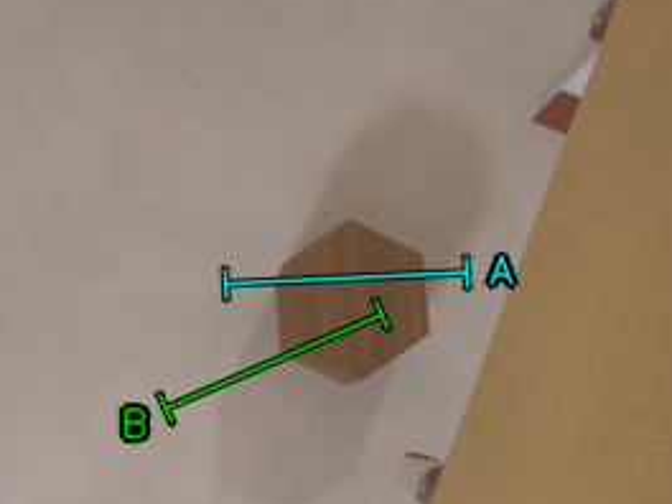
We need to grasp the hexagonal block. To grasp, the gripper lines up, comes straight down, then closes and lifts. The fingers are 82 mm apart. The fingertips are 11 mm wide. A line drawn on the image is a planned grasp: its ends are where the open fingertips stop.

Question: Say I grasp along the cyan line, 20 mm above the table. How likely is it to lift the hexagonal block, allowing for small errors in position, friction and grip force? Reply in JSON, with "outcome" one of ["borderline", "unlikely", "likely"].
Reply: {"outcome": "likely"}
